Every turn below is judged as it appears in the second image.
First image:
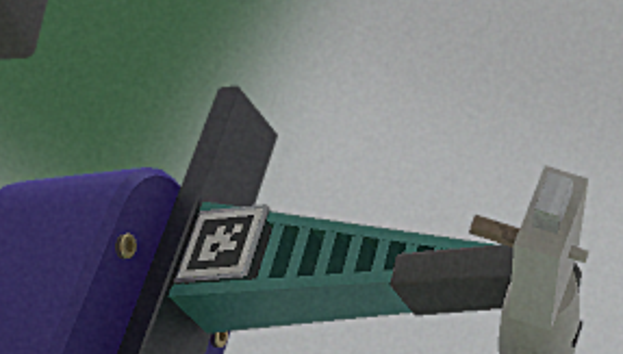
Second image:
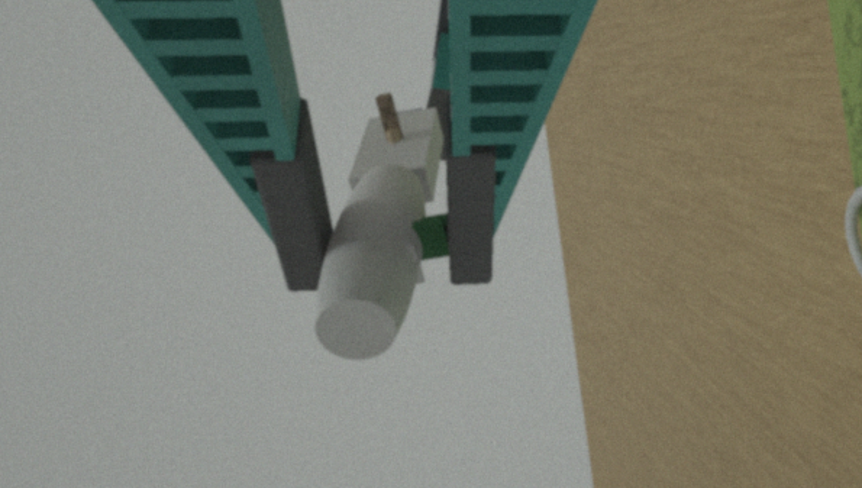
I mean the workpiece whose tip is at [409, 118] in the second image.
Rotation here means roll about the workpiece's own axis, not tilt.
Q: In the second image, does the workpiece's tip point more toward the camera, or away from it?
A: away

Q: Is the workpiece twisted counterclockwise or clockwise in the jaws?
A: counterclockwise

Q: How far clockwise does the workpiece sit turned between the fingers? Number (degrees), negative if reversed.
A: -11
